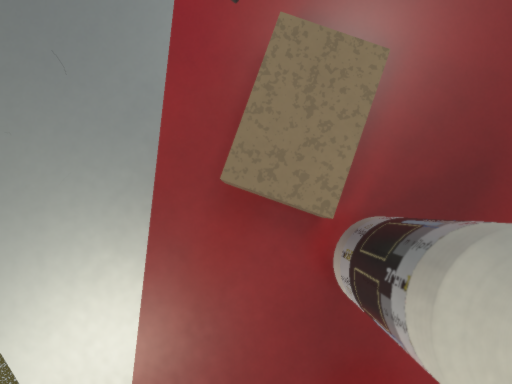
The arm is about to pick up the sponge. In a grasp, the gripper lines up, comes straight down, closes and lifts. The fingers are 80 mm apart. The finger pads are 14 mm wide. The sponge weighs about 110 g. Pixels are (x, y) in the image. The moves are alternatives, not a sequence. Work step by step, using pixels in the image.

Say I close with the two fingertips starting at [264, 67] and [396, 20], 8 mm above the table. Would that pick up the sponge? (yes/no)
Way in: a finger hits the sponge at [269, 64].
Answer: no

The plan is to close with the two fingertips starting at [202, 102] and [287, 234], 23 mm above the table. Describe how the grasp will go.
Way in: clear.
The fingers overlap it by 3 mm from their tips.
They meet a corner or a slope.
That's too steep for friction to hold.
Answer: It slips out as the fingers close.

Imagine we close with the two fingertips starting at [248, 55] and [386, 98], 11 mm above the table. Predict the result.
Way in: clear.
The fingers overlap it by 15 mm from their tips.
Width at the pads: 59 mm
Once gripped, the pads press on it head-on.
Weight: about 110 g
Center of mass: [302, 120], 27 mm horizontally from the middle of where it's gripped
The pads can hold that.
Answer: It's held firmly, and lifts cleanly.

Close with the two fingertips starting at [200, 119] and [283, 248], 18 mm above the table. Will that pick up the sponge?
Way in: clear.
The fingers overlap it by 8 mm from their tips.
They meet a corner or a slope.
That's too steep for friction to hold.
Answer: No
